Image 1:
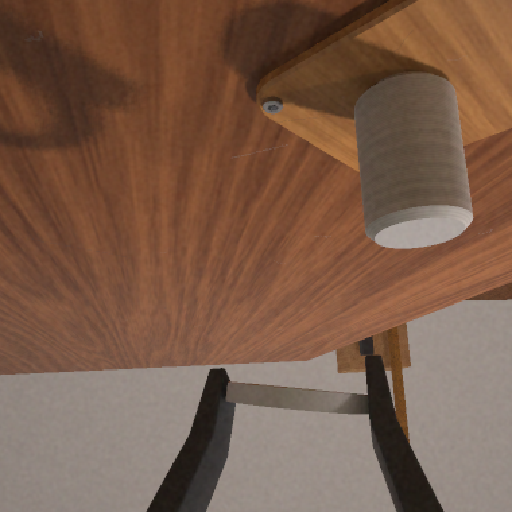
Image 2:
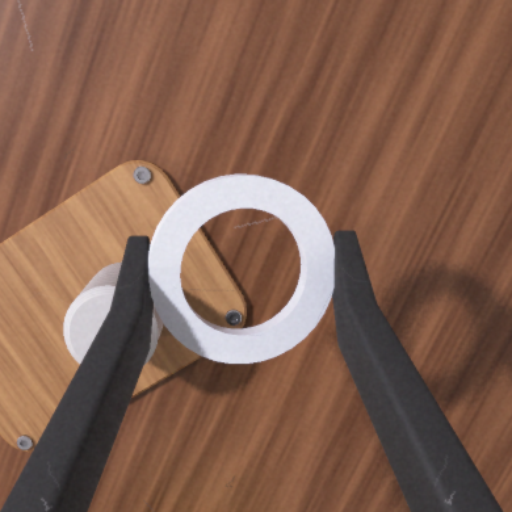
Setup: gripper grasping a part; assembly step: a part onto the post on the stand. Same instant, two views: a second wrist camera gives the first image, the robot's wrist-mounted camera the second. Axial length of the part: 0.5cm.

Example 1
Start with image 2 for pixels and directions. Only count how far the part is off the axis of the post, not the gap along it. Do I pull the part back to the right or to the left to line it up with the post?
left
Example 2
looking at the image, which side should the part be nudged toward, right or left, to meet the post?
left
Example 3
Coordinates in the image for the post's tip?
[109, 334]
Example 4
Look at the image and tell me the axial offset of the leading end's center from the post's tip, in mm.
30.7 mm
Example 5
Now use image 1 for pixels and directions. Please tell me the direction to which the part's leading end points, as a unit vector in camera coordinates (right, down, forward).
[0.09, -0.98, 0.16]
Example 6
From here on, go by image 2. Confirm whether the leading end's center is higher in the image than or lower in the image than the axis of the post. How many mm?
higher, 22.9 mm
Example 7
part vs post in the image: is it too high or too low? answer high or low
high
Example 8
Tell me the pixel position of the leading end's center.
[239, 268]
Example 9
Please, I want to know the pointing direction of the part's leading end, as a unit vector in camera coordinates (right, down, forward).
[-0.15, -0.29, 0.94]
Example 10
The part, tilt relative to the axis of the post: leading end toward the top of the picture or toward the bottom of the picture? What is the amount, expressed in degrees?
down, 1 degree
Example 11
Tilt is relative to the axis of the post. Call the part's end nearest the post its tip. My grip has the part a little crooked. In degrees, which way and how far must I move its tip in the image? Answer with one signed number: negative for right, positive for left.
-10°
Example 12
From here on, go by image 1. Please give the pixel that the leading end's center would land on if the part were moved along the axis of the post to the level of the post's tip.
[292, 273]
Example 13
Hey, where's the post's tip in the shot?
[419, 234]
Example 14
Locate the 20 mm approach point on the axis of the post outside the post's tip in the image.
[429, 323]
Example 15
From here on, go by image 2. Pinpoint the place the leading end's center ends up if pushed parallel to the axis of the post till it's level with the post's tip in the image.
[239, 241]
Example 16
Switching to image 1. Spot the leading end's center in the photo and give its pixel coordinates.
[299, 388]
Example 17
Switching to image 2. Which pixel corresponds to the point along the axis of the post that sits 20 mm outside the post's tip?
[95, 360]
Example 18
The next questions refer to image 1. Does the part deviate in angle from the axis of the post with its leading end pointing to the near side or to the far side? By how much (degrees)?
near side, 1 degree
